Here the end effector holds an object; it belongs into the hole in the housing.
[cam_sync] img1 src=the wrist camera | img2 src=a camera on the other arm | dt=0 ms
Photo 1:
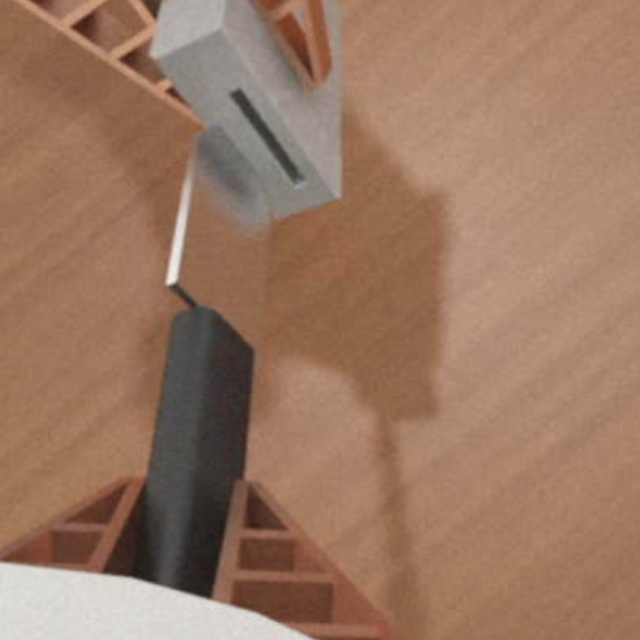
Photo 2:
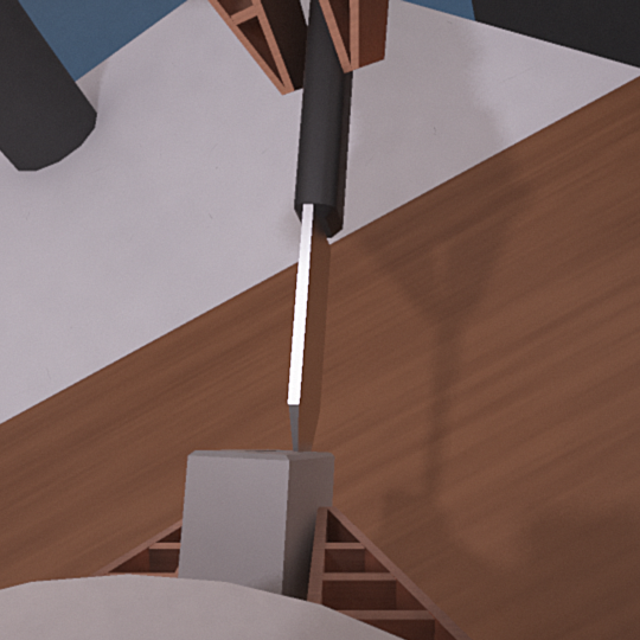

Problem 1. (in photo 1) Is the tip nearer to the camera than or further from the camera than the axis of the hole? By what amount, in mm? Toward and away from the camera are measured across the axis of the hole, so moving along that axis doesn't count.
3 mm further

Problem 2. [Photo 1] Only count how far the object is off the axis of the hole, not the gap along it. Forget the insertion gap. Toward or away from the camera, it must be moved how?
Toward the camera

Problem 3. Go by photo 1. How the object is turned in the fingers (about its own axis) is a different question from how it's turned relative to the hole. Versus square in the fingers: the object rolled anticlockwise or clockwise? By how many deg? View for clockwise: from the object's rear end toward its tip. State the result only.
30° anticlockwise

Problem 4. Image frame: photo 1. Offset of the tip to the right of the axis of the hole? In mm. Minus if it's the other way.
-6

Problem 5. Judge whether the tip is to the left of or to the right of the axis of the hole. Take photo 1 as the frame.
Left

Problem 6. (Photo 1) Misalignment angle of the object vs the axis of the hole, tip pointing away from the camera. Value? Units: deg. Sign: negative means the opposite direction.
-1
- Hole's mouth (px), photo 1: (268, 141)
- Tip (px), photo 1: (236, 150)
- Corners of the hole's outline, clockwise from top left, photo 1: (228, 94), (240, 89), (305, 183), (294, 187)
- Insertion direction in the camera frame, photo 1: [0.04, -0.74, 0.67]
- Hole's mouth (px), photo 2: (268, 451)
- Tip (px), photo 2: (302, 451)
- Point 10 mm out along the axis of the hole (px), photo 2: (271, 397)
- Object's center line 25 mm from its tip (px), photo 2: (312, 319)
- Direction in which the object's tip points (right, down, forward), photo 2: [-0.06, 0.98, -0.16]
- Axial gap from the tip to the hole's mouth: 0 mm
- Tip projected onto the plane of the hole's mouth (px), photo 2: (302, 452)
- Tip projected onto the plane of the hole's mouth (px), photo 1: (236, 149)

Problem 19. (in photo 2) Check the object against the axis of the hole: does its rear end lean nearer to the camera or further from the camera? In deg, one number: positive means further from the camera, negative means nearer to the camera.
0
